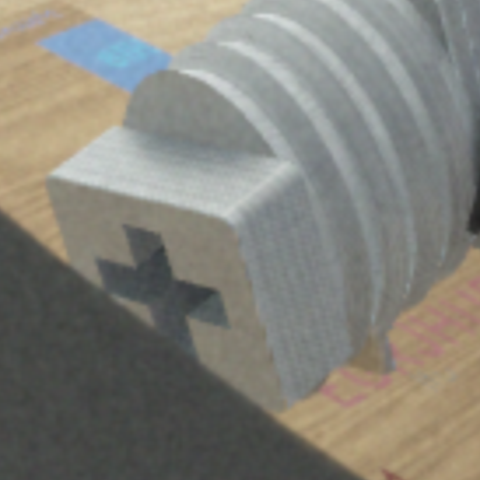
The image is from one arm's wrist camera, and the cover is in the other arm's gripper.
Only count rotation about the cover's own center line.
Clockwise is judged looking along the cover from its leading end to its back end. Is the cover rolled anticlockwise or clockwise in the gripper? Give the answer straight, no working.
anticlockwise

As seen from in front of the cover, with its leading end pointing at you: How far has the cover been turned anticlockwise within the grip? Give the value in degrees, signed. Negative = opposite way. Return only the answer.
20

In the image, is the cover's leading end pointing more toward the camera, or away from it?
toward

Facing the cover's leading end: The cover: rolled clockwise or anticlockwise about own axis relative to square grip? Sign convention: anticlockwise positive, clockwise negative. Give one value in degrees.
20

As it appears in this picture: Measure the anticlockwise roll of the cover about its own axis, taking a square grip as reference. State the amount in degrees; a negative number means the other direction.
20
